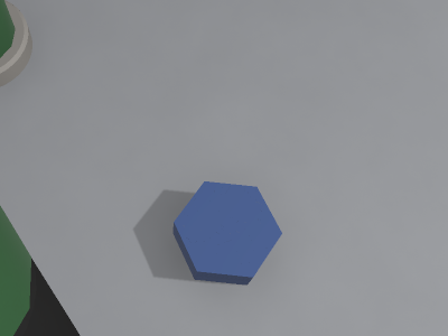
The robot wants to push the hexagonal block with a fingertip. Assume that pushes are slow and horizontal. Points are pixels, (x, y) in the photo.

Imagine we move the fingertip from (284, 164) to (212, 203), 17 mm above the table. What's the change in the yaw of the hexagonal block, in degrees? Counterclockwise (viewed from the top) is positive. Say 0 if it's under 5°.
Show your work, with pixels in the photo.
In the photo, it goes mostly left.
The center of mass is at (225, 233).
The push's line passes above the center of mass.
Pushing left, above the center of mass, turns it counterclockwise.
Answer: 24
